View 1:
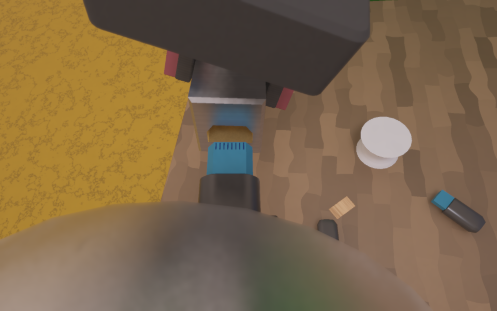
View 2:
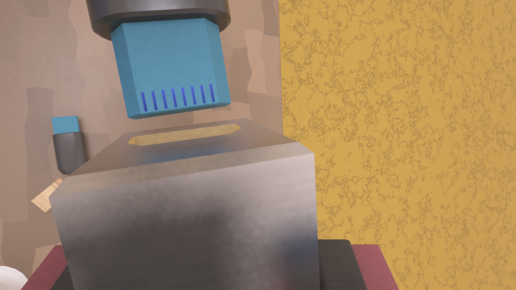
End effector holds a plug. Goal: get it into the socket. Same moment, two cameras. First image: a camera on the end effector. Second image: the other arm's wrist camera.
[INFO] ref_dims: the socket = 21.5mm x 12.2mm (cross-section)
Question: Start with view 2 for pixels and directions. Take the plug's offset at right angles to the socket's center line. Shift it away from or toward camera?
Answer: Toward

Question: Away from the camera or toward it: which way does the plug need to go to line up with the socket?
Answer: toward

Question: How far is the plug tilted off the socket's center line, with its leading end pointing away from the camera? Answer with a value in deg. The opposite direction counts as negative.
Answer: -8

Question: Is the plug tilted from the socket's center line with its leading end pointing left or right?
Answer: right

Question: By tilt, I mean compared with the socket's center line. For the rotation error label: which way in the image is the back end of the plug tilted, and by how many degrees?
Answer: Left, 2°

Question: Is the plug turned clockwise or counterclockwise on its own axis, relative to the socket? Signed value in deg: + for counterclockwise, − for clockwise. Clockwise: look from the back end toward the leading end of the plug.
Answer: 0
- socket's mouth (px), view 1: [229, 134]
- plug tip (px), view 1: [230, 148]
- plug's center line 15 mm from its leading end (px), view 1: [229, 177]
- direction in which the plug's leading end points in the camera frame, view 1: [-0.01, -0.88, 0.47]
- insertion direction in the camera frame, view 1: [0.02, -0.81, 0.58]
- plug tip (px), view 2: [182, 111]
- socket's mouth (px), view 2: [187, 134]
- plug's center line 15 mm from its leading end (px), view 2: [168, 38]
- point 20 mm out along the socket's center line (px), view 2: [170, 25]
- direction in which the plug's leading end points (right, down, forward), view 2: [0.16, 0.98, 0.10]
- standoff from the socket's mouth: 4.2 mm
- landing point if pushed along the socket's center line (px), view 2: [185, 130]
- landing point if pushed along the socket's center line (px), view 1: [230, 141]
